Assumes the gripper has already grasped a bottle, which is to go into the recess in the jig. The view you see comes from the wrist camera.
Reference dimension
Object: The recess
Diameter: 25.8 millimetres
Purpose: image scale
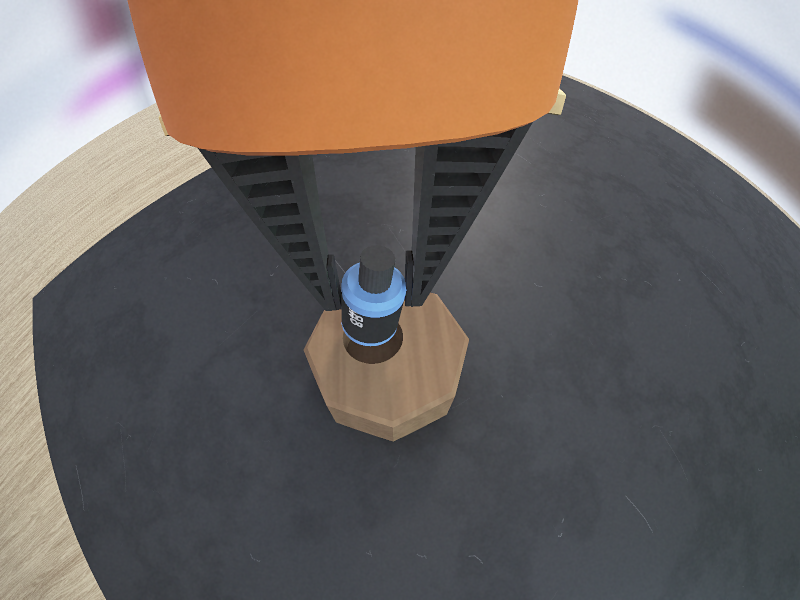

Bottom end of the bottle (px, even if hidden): (369, 324)
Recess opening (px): (372, 336)
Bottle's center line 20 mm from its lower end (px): (372, 295)
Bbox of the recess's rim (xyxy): [343, 311, 403, 363]
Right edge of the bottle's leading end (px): (391, 323)
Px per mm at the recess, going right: 2.4
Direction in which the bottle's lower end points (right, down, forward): [-0.14, 0.59, 0.80]
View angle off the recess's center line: 30°
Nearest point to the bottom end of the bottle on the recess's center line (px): (372, 331)
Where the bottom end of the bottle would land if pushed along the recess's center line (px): (369, 329)
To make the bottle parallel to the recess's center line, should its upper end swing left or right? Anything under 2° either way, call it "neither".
Left
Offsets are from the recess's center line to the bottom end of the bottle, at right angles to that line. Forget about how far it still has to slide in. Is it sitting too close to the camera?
No
